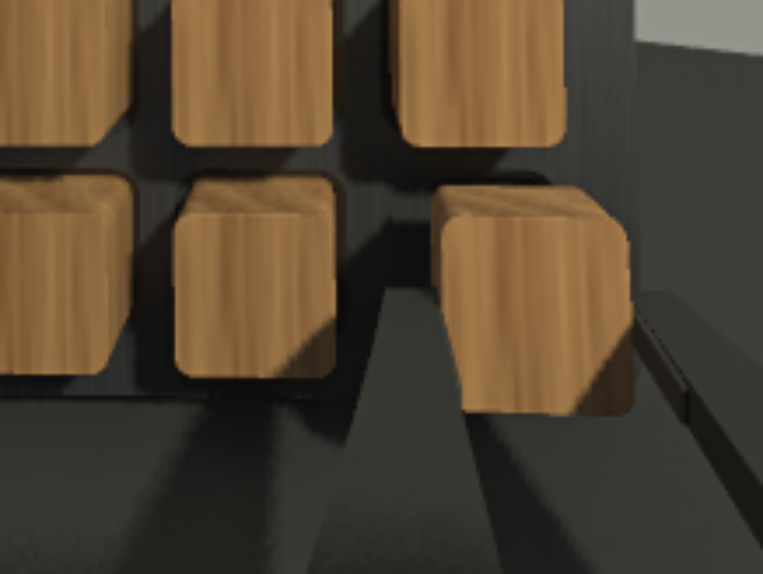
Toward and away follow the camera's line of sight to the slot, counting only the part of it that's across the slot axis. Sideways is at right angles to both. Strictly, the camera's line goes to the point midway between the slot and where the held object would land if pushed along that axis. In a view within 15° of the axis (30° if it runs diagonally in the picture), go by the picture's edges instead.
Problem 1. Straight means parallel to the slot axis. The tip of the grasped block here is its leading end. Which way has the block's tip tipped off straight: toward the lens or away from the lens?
Away from the lens, by 7°.

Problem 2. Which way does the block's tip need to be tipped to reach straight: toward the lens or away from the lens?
Toward the lens, by 7°.

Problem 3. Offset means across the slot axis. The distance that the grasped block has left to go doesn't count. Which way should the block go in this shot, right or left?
It should go left.
